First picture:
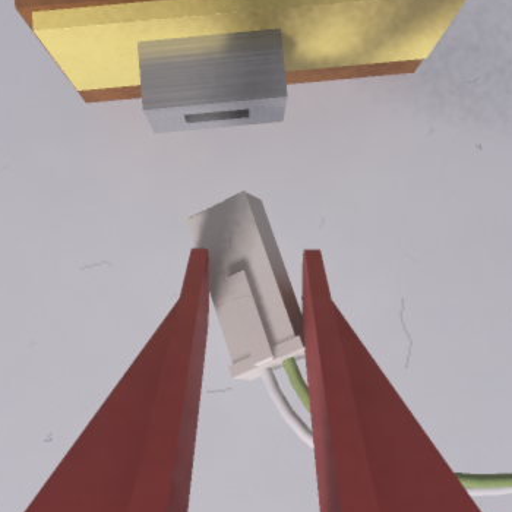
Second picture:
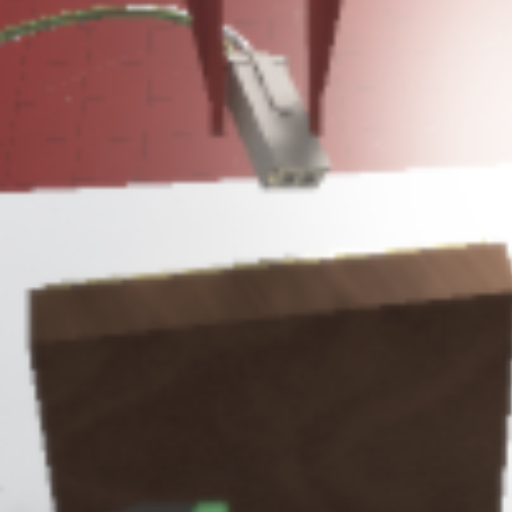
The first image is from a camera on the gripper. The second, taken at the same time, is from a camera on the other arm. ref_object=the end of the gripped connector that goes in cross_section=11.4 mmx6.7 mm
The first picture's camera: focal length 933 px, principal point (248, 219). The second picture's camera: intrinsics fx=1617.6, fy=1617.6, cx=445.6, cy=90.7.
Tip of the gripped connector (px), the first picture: (223, 208)
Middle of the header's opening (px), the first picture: (217, 116)
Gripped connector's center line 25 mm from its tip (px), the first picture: (270, 347)
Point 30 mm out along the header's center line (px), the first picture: (232, 279)
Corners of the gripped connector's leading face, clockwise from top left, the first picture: (186, 218), (243, 189), (260, 198), (204, 226)
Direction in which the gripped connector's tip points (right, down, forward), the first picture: [-0.31, -0.89, 0.34]
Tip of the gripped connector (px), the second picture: (297, 179)
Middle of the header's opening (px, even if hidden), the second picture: (310, 297)
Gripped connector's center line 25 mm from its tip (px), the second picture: (253, 79)
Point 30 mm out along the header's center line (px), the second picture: (290, 190)
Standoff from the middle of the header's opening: 0.0185 m
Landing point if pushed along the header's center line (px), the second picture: (310, 247)
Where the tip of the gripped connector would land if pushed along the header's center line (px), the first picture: (213, 101)

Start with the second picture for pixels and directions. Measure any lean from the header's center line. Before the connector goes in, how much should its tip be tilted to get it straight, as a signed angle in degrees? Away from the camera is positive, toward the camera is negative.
-16°

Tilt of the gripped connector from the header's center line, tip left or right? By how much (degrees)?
Right, 11°

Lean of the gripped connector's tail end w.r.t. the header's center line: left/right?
Left

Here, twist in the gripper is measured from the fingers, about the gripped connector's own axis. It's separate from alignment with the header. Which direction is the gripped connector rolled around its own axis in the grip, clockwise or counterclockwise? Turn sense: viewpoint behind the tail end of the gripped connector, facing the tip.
Counterclockwise

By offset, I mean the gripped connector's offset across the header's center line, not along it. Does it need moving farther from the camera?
Yes.

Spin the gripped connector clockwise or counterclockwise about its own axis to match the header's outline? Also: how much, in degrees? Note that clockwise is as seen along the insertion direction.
Clockwise, 23°

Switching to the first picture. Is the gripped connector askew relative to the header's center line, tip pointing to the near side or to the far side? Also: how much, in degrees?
Far side, 15°

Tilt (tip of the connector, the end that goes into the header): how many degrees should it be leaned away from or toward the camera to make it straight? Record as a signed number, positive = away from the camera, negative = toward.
-15°
